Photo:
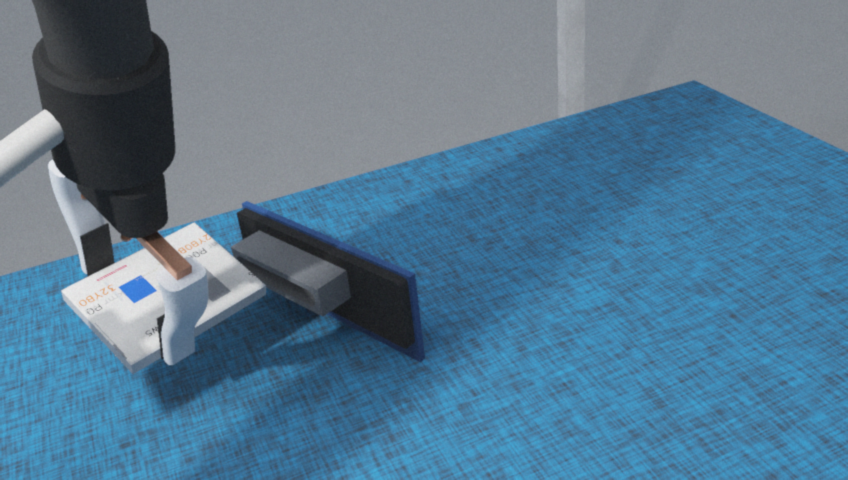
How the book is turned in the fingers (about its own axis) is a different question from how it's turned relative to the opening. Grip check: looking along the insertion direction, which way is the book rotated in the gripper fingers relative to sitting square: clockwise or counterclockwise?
Counterclockwise

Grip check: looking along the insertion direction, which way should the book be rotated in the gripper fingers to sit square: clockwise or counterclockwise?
Clockwise

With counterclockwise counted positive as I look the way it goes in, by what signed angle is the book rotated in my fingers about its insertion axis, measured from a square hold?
4.3°

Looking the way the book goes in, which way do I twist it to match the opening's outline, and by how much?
Counterclockwise, 15.7°

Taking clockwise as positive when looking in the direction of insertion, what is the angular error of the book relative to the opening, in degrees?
15.7°

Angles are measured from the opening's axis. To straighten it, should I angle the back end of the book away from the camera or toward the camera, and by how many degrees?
Toward the camera, 2.4 degrees

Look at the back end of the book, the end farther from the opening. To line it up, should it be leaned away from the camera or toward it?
Toward it

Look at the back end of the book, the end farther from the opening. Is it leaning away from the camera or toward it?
Away

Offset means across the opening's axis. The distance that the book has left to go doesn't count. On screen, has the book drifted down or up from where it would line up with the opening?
Up

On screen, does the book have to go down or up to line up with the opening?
Down

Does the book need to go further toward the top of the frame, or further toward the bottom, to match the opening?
Further toward the bottom

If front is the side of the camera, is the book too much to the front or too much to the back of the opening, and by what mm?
Too much to the back, 10.6 mm.

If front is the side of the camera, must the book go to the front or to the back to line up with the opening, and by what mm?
To the front, 10.6 mm.
